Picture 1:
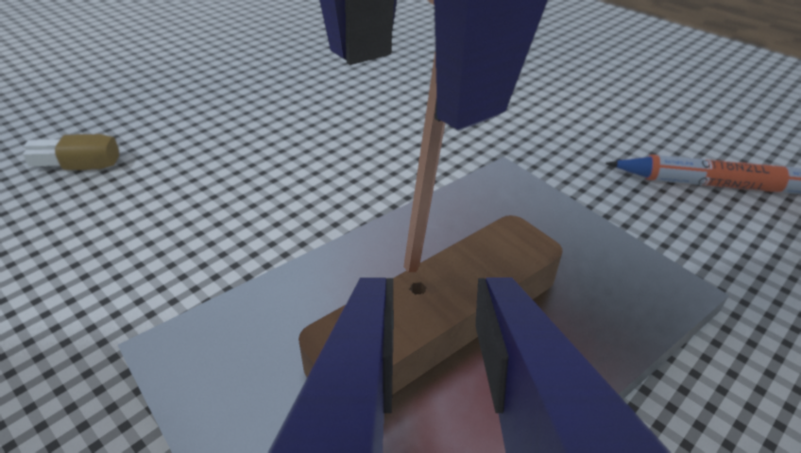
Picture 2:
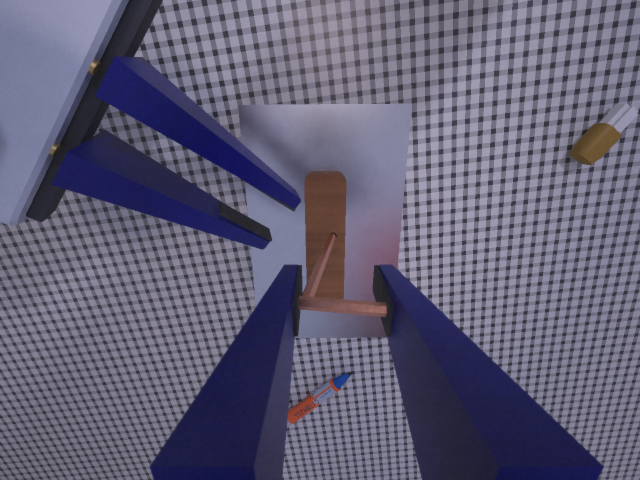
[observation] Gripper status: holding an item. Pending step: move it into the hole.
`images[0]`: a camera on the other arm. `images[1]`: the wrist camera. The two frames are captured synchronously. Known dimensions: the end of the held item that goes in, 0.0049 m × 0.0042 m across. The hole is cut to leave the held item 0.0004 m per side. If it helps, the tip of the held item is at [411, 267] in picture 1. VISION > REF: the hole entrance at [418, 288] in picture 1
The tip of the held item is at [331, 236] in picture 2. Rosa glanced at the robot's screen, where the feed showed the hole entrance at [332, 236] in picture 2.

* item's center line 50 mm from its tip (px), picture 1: [432, 138]
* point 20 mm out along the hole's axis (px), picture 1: [420, 241]
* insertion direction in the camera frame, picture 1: [-0.01, 0.75, 0.66]
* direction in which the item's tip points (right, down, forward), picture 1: [-0.08, 0.65, 0.76]
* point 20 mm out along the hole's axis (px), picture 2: [334, 246]
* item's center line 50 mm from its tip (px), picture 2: [319, 268]
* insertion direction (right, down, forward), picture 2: [0.00, -0.33, 0.94]
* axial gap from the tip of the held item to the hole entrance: 12.6 mm
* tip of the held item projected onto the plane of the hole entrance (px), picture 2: [331, 230]
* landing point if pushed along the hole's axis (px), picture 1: [410, 295]
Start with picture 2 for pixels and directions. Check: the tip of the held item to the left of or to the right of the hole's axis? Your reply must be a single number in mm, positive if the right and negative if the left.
-0.5
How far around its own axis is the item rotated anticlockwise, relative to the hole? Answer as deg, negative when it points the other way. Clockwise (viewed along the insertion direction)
0
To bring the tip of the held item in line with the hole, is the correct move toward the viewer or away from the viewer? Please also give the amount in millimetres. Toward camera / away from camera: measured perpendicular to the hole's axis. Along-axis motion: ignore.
away, 4.1 mm
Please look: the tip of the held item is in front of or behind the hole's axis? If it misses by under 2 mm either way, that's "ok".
in front
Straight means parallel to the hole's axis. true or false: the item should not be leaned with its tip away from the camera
true
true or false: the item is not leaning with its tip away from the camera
false
